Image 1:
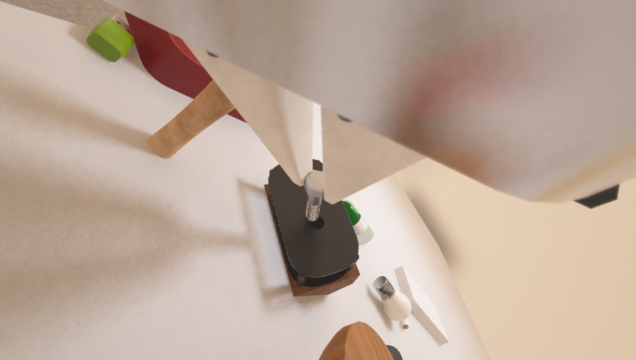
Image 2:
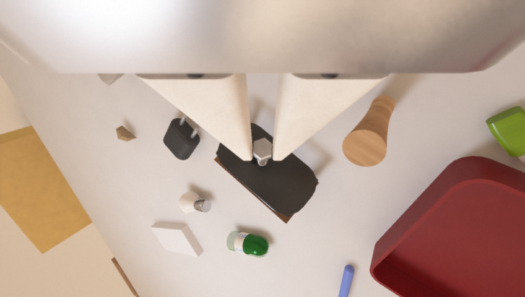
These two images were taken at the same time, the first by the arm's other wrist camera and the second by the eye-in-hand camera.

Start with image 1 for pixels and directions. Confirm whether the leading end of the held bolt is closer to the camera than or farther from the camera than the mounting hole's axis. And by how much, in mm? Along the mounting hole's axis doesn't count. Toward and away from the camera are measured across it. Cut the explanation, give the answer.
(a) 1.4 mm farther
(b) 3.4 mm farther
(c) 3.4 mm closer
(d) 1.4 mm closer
b
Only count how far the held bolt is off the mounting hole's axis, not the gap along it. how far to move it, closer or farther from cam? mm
closer, 3.4 mm
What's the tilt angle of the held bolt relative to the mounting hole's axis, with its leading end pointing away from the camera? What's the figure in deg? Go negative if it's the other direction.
0
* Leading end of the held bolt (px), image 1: x=311, y=215
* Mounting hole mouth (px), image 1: x=317, y=222
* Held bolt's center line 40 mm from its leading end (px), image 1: x=317, y=180
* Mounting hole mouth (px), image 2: x=256, y=159
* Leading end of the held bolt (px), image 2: x=262, y=161
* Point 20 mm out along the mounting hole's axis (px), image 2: x=255, y=153
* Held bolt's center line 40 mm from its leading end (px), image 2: x=262, y=148
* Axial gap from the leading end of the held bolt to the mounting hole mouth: 1.1 mm
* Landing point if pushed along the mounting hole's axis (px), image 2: x=262, y=161
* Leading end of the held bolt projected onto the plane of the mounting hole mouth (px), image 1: x=311, y=216
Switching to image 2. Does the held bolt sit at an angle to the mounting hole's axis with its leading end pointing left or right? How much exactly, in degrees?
0°
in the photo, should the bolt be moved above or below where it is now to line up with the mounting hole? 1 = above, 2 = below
1
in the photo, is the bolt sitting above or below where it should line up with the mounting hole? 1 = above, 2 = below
2
